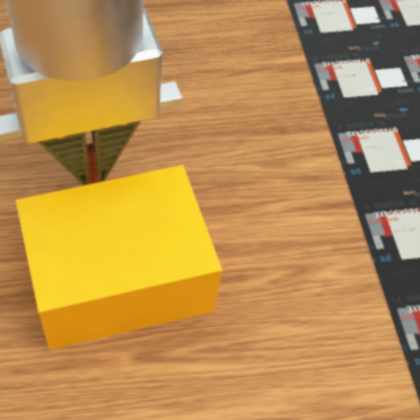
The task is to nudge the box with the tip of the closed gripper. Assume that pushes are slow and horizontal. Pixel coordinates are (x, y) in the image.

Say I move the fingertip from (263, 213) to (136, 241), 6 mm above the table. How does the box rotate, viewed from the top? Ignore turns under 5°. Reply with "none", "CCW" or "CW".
CCW
